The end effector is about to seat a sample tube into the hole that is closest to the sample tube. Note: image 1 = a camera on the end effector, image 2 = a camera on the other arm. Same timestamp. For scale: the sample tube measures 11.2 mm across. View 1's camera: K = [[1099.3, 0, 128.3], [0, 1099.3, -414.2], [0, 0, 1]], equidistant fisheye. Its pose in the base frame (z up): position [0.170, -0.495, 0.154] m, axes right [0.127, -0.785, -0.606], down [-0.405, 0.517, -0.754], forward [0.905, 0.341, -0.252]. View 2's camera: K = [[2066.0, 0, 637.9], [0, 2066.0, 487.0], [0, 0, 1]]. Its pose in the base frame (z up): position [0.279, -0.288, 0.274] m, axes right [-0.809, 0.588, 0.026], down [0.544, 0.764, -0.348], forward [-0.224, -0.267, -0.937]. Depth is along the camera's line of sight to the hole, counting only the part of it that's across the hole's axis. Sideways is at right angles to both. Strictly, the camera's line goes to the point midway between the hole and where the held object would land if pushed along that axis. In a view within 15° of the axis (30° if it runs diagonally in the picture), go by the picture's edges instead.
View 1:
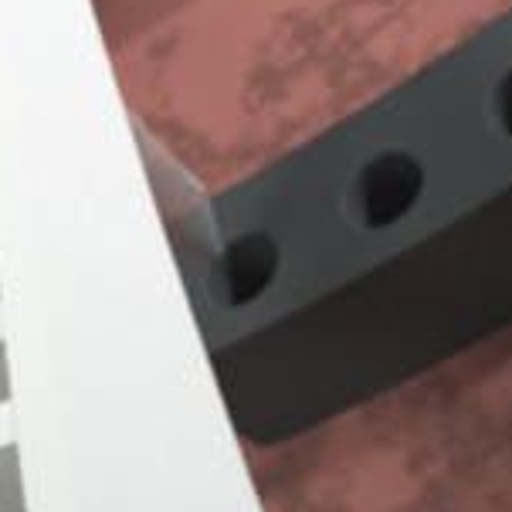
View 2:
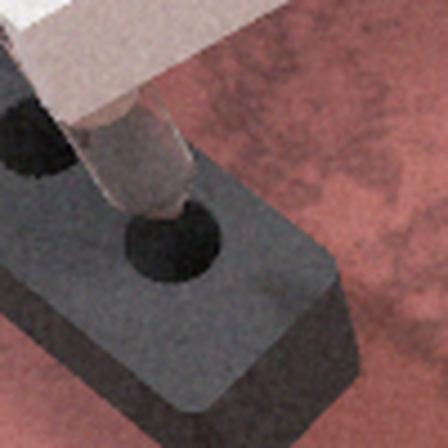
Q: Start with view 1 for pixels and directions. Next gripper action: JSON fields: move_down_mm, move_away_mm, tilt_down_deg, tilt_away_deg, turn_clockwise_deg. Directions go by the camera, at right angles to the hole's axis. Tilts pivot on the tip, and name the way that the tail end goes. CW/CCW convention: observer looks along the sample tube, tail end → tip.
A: {"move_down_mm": -0.6, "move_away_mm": 0.9, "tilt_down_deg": 4, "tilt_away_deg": -3, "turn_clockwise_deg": 0}
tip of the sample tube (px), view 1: (212, 254)
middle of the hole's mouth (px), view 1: (240, 269)
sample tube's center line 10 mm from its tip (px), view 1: (170, 215)
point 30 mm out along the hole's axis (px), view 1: (105, 163)
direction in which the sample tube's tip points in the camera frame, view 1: [0.58, 0.80, 0.18]
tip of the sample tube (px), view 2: (170, 209)
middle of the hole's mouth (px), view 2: (173, 240)
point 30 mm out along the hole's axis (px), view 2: (123, 116)
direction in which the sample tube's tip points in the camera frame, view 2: [0.06, 0.31, 0.95]
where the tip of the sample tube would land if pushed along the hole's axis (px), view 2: (180, 234)
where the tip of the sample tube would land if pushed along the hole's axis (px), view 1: (240, 275)
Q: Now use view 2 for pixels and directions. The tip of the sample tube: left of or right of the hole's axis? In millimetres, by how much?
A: right, 1.0 mm
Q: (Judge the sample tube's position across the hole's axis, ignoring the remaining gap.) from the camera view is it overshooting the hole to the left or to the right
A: to the right
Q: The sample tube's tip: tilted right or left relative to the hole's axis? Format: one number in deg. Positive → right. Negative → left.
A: +5
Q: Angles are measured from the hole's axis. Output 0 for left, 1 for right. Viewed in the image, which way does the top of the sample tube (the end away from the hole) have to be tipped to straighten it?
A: 1
